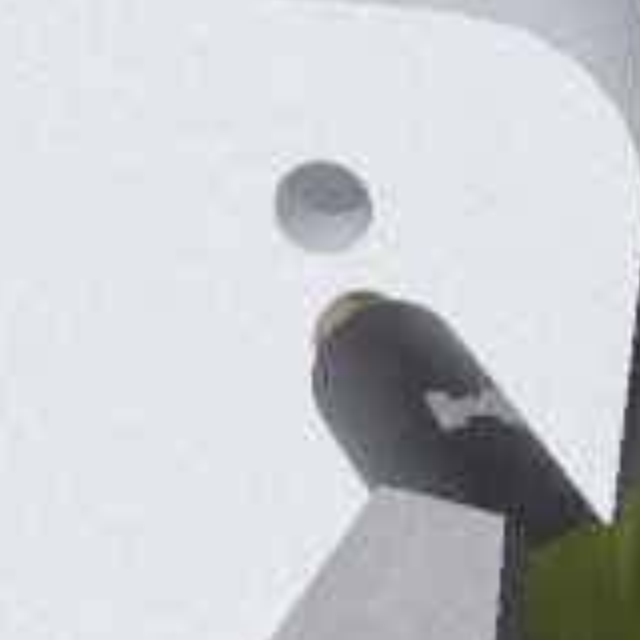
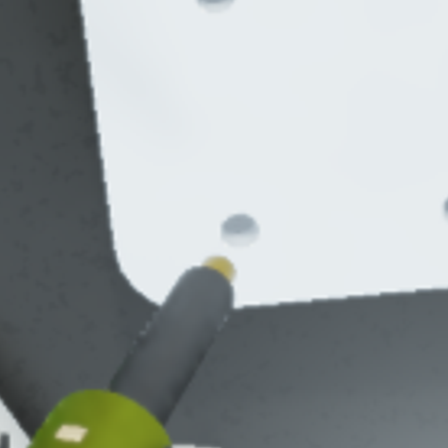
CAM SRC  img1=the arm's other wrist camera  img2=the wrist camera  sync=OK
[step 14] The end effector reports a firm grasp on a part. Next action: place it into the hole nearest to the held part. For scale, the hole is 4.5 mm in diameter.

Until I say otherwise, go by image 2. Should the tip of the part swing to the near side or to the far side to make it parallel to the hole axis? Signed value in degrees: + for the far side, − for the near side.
5

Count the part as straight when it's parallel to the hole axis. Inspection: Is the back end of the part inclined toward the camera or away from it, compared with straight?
The back end is inclined 5° away from the camera.

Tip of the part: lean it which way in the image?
Left
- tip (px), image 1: (358, 333)
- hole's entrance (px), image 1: (322, 208)
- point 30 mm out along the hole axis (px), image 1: (239, 524)
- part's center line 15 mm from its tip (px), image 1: (459, 475)
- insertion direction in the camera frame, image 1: [0.04, -0.58, 0.81]
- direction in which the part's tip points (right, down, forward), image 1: [-0.31, -0.52, 0.80]
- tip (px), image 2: (219, 270)
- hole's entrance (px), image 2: (239, 231)
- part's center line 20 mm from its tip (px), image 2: (158, 369)
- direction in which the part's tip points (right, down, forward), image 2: [0.41, -0.45, 0.79]
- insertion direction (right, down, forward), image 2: [0.08, -0.37, 0.92]
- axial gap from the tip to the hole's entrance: 11.5 mm
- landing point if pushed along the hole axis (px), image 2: (215, 229)
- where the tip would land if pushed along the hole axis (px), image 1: (381, 226)

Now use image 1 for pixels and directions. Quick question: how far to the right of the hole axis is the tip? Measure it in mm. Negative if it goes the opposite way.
2.8

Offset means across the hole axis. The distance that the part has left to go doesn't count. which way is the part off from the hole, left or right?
right

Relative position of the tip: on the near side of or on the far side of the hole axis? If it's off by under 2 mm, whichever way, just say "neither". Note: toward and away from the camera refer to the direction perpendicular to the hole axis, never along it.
neither
